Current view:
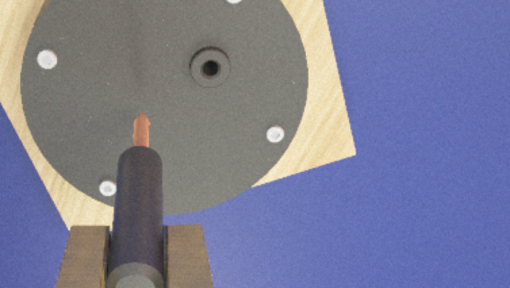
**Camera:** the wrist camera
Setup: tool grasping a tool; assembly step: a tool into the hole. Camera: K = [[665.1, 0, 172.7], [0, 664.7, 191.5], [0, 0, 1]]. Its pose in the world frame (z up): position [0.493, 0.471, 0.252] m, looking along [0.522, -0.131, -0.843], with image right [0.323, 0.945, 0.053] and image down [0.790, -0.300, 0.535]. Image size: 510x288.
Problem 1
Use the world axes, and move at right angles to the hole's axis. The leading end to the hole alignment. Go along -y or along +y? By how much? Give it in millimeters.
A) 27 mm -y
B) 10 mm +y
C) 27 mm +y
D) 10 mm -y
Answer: C

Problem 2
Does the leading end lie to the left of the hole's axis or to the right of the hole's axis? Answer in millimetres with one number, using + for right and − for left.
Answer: -25

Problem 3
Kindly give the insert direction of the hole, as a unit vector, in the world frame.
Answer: [0.00, 0.00, -1.00]

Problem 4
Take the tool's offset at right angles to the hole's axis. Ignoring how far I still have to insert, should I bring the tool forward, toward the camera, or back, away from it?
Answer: I should bring it forward.

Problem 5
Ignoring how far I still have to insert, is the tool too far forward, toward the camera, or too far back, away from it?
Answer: It's too far back.

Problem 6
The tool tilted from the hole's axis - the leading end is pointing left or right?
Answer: Right

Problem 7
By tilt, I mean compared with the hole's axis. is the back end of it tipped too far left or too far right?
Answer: left

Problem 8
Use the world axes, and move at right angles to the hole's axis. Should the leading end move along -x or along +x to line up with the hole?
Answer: -x

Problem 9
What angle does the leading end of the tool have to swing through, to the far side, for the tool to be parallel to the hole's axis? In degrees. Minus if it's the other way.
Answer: 1

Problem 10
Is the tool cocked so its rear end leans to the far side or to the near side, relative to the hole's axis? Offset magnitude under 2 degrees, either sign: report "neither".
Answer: neither

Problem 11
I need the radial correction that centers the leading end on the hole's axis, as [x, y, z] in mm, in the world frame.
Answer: [-6.2, 26.7, 0.0]

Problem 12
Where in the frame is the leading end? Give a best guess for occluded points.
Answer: (142, 112)

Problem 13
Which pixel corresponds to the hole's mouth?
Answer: (210, 69)

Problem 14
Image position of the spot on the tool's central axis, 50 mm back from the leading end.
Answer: (138, 194)

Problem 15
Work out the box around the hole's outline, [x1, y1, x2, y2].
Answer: [202, 61, 218, 77]

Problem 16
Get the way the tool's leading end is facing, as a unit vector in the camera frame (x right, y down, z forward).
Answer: [-0.02, -0.56, 0.83]

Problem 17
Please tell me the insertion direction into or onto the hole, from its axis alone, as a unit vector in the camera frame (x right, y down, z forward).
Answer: [-0.05, -0.54, 0.84]

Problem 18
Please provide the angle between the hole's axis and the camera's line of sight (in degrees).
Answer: 23 degrees

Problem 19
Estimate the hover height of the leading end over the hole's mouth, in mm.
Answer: 1 mm

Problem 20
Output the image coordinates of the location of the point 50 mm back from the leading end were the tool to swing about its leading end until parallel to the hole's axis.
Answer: (144, 190)

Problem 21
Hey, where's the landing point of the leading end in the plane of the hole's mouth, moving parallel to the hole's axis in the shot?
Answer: (142, 110)
